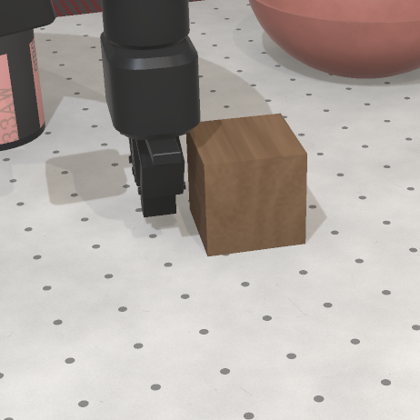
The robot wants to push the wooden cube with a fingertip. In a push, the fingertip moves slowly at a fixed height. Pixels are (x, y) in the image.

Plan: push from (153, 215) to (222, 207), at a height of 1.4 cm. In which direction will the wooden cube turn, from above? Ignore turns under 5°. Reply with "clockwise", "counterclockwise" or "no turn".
no turn
